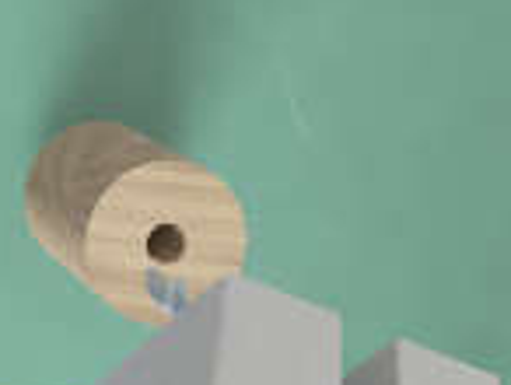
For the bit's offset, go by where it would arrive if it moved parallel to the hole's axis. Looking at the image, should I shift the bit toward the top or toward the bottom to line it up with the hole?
Shift it toward the top of the image.
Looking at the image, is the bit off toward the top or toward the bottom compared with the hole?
It's off toward the bottom of the image.
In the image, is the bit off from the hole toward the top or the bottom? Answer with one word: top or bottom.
bottom
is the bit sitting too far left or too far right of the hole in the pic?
too far left
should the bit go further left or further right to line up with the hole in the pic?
further right
